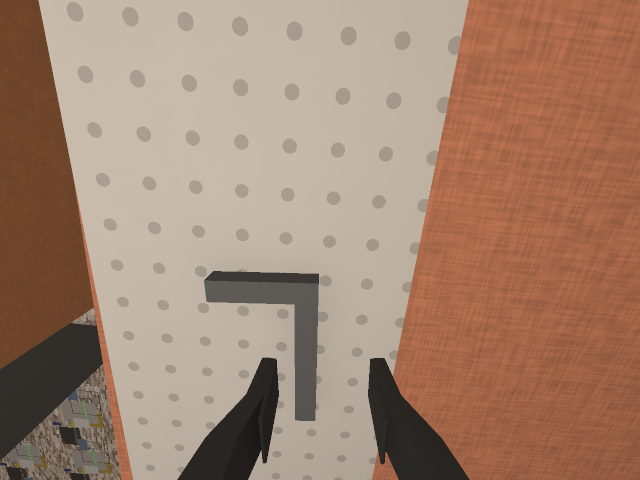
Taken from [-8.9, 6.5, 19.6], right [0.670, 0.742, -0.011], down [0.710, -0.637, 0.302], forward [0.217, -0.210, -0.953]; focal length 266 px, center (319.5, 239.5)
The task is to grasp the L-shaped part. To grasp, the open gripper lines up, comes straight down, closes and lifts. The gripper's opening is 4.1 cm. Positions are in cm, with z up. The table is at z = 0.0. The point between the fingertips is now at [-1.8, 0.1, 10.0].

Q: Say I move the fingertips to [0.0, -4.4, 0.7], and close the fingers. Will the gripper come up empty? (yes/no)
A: no

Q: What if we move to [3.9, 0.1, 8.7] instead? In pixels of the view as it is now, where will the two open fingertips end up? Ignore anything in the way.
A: [355, 419] and [430, 420]

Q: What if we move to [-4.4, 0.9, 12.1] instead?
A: [231, 367] and [348, 368]

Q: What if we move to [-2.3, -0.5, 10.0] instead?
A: [260, 377] and [351, 378]

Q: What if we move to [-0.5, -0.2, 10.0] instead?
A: [291, 397] and [380, 397]

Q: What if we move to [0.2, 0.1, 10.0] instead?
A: [308, 402] and [396, 403]

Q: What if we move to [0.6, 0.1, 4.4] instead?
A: [316, 332] and [377, 332]

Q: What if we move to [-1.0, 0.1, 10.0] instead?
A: [289, 387] and [379, 387]
